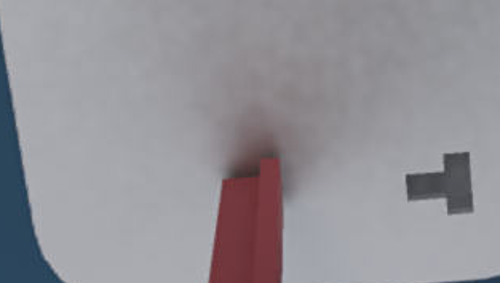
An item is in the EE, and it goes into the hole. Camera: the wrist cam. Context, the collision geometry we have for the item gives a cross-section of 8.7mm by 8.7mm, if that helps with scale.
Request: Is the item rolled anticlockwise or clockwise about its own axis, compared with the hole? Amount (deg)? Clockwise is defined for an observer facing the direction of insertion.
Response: 2 deg clockwise

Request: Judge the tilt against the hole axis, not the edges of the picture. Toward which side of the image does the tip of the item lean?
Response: Left

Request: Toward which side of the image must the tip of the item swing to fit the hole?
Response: Right

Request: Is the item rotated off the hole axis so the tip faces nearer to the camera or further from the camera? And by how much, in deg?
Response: 1 deg further

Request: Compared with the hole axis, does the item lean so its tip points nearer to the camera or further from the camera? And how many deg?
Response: 1 deg further
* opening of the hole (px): (439, 185)
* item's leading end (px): (252, 186)
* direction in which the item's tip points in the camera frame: [-0.08, -0.27, 0.96]
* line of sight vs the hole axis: 22 deg
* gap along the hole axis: 1.3 mm
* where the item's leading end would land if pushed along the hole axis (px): (253, 183)
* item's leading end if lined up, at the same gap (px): (439, 188)
